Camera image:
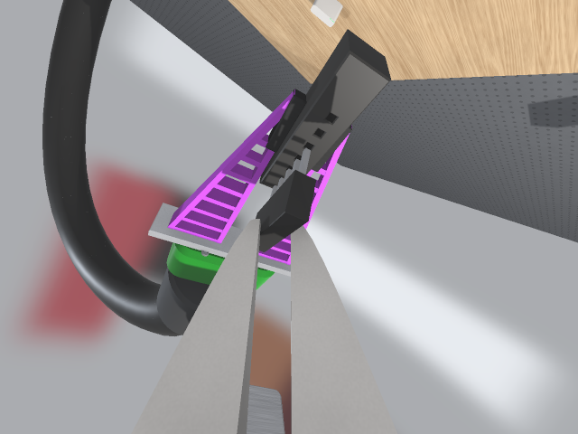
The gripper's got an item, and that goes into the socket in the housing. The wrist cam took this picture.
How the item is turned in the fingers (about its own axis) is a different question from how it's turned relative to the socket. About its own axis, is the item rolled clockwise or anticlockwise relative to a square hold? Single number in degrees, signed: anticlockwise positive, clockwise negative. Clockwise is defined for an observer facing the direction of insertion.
-27
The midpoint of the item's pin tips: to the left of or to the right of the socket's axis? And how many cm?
0.73 cm left
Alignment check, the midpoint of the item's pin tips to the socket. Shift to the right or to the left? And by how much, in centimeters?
0.73 cm right
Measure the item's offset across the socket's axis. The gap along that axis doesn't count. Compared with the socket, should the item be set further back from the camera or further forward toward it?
Further forward
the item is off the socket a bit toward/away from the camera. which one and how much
away, 13.1 mm
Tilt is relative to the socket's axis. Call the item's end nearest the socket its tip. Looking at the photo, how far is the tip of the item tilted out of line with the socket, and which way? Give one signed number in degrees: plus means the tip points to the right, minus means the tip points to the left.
6°
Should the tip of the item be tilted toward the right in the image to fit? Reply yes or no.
no
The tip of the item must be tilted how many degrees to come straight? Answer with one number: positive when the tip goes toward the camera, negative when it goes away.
-5°
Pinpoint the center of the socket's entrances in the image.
(308, 147)
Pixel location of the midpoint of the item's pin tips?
(289, 170)
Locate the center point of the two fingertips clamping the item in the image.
(275, 221)
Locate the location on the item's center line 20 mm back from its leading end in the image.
(280, 206)
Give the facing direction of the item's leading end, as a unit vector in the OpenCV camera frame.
[0.20, -0.85, 0.49]
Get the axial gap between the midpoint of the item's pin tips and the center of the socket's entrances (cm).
0.22
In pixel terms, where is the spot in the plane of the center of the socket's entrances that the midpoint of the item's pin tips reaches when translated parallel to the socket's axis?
(290, 167)
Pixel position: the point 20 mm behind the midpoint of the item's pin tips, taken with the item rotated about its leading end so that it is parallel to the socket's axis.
(285, 205)
